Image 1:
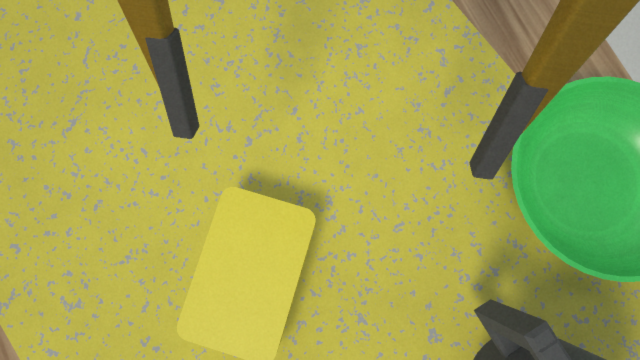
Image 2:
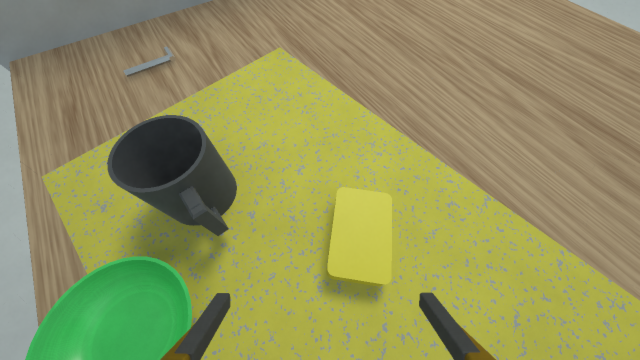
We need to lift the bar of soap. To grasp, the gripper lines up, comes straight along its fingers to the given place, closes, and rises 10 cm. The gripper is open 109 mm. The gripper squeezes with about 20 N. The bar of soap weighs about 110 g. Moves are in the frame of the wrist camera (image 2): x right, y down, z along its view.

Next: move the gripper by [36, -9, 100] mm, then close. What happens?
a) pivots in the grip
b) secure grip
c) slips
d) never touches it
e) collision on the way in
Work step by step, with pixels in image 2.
Open fingertips: [304, 240] and [412, 240]
Their height above the table: 13 mm
Way in: clear.
The fingers overlap it by 18 mm from their tips.
Width at the pads: 60 mm
Once gripped, the pads press on it about 10° from head-on.
Weight: about 110 g
Center of mass: [359, 234]
The pads can hold that.
Answer: b

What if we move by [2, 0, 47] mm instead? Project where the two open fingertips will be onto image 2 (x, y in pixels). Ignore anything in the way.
[256, 268] and [396, 268]

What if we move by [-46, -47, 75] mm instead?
[211, 204] and [332, 204]

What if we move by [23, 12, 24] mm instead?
[277, 300] and [437, 299]

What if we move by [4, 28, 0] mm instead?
[238, 348] and [426, 347]
